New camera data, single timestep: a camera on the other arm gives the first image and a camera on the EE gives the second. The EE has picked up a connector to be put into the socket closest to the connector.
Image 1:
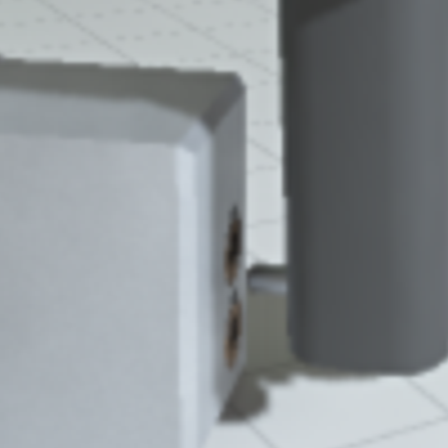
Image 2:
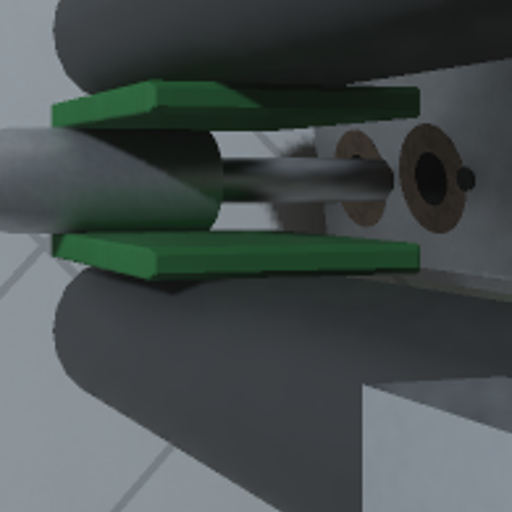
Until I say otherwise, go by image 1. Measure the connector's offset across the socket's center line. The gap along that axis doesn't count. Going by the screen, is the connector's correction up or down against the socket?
The correction is up on the screen.
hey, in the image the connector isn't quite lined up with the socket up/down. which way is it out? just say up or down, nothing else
down
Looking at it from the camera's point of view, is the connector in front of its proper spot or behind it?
behind
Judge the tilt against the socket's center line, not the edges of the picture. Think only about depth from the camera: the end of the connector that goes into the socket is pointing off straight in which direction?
Away from the camera
